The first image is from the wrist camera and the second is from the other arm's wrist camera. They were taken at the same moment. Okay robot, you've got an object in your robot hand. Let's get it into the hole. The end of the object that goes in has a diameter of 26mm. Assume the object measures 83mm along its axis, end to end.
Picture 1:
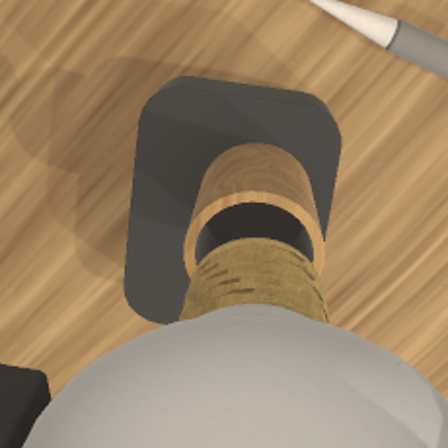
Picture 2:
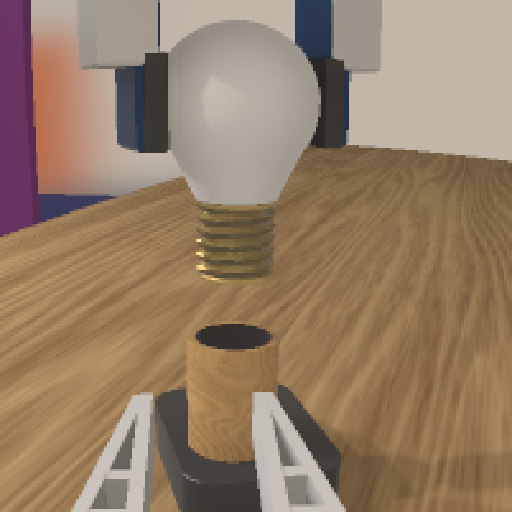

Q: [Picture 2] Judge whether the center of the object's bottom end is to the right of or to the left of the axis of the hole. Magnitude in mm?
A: 0.5 mm right
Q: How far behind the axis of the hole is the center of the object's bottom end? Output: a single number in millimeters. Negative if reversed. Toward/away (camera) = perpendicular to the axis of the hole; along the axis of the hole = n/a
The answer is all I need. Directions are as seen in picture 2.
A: -2.5
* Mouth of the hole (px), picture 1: [254, 255]
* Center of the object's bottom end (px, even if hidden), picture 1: [255, 293]
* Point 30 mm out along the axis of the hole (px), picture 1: [252, 325]
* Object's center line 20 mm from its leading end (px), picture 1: [254, 351]
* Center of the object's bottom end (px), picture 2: [235, 276]
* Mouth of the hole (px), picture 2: [233, 336]
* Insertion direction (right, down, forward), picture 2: [0.01, 0.90, 0.43]
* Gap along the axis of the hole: 22.1 mm
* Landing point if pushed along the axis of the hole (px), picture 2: [234, 338]
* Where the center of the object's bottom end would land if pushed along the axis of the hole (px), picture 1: [256, 246]
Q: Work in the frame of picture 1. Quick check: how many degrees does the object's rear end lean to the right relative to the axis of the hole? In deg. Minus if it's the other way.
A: 0
